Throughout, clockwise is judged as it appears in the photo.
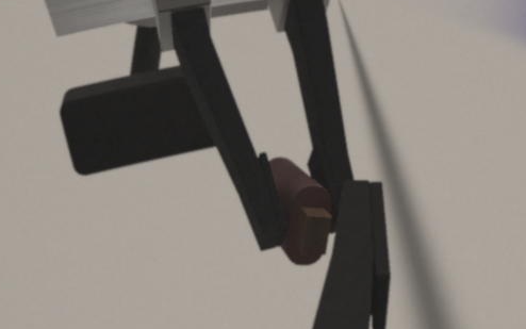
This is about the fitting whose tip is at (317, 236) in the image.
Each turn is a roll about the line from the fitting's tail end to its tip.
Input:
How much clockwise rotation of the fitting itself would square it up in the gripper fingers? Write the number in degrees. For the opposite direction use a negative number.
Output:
-16
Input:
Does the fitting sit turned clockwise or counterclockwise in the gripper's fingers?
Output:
clockwise
